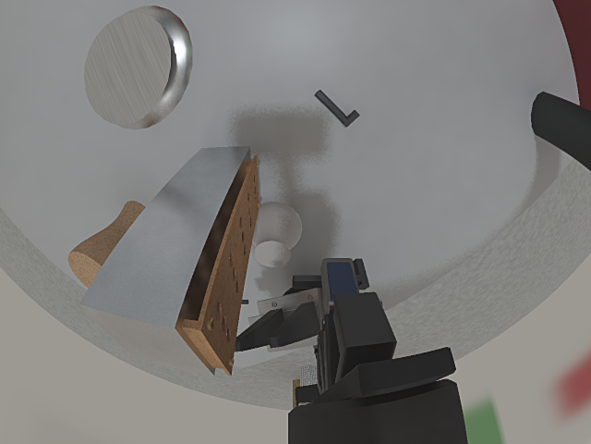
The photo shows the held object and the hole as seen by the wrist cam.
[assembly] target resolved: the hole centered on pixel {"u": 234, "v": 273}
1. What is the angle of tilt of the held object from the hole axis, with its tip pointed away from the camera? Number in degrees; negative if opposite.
-2
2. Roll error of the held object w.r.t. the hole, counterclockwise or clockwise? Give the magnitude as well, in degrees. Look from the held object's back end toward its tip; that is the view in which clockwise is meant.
Hard to tell from this view: probably between 1° counterclockwise and 34° counterclockwise. I'd look again from closer, or from another side.
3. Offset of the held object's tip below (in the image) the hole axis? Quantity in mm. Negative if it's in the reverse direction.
3
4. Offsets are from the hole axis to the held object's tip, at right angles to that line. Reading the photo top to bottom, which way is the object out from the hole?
Toward the bottom
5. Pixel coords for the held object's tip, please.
[292, 281]
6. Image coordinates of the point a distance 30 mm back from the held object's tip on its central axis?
[354, 281]
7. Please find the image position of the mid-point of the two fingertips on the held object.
[333, 273]
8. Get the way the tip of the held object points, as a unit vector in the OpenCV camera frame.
[-1.00, -0.03, -0.07]
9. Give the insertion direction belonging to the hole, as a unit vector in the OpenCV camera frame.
[-1.00, -0.02, -0.04]
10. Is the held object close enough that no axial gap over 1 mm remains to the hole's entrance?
no
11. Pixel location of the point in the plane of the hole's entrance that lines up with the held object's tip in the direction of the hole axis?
[235, 279]
